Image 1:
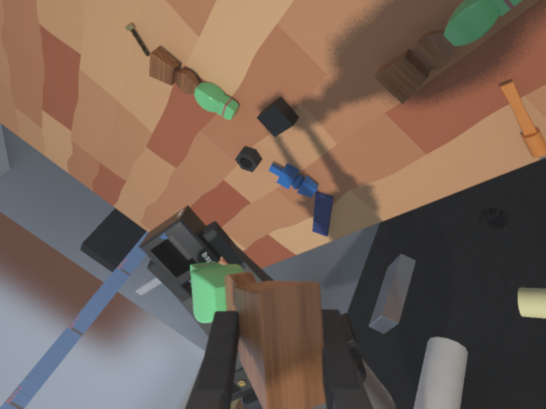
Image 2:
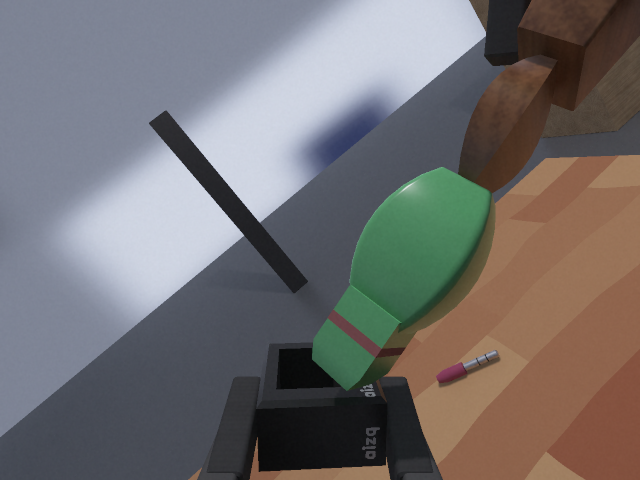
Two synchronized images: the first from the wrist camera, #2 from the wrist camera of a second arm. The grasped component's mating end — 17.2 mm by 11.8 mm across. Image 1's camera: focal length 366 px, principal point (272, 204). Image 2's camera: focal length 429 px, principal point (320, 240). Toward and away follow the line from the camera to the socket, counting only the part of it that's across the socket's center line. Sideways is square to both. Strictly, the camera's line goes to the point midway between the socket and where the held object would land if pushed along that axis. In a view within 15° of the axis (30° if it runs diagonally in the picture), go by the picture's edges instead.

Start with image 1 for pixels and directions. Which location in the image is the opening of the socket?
(174, 257)

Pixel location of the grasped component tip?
(202, 279)

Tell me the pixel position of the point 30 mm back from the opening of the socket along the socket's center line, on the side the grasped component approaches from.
(155, 295)

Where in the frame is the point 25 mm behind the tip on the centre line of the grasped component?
(215, 289)

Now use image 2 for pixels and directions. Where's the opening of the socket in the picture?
(307, 366)

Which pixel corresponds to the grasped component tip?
(342, 372)

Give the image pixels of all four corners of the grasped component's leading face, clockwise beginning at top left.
(311, 359), (338, 356), (370, 384), (346, 391)

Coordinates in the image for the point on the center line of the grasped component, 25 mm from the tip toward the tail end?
(411, 271)

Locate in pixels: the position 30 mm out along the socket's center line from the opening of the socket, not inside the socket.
(305, 244)

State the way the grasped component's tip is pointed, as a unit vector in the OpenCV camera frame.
[-0.55, 0.83, 0.08]

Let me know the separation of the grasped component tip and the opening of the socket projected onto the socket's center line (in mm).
6.5

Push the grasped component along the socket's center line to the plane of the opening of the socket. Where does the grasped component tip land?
(342, 400)

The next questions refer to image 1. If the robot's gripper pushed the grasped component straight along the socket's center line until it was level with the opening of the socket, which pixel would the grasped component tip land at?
(204, 271)

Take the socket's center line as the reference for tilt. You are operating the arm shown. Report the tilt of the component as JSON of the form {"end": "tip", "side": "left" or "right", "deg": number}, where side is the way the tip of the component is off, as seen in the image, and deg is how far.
{"end": "tip", "side": "left", "deg": 14}

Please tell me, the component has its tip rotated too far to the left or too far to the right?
Too far to the left.

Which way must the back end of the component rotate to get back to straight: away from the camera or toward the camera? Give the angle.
Away from the camera, 32°

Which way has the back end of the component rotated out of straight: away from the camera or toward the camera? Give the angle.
Toward the camera, 32°

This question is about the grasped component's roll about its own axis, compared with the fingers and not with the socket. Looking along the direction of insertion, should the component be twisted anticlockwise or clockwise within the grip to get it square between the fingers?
clockwise

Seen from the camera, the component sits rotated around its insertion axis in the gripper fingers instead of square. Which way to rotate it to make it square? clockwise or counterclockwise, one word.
clockwise

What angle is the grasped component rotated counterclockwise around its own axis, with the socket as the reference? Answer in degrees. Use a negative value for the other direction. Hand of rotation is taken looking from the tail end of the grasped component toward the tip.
-36

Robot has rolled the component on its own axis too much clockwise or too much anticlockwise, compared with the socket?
clockwise

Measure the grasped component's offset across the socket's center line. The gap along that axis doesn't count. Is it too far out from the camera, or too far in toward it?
Too far out from the camera, 1.9 mm.

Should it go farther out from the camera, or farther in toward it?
Farther in toward the camera, 1.9 mm.
